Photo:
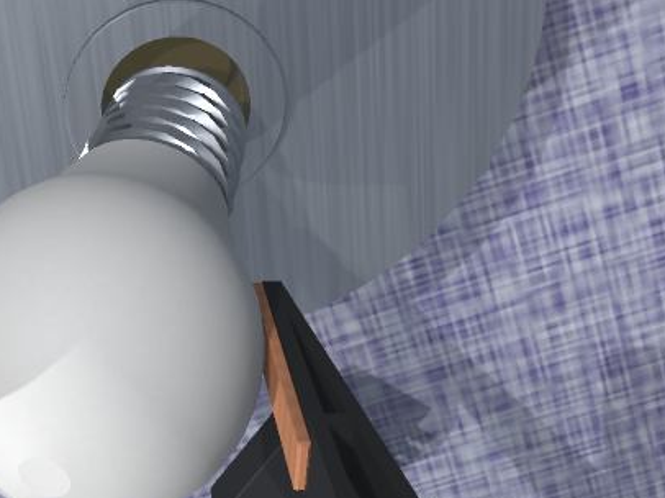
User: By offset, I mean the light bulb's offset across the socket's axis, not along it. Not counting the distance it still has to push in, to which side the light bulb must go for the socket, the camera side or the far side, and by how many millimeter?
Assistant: To the camera side, 2 mm.

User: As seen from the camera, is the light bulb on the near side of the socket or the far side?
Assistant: far

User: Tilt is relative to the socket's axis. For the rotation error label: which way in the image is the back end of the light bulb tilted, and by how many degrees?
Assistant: Left, 17°

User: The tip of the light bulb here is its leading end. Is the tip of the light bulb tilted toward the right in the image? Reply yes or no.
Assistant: yes

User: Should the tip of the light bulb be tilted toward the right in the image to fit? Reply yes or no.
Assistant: no

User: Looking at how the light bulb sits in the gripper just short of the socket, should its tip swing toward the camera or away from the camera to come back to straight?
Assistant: Its tip should swing 6° away from the camera.

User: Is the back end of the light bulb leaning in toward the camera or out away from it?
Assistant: away
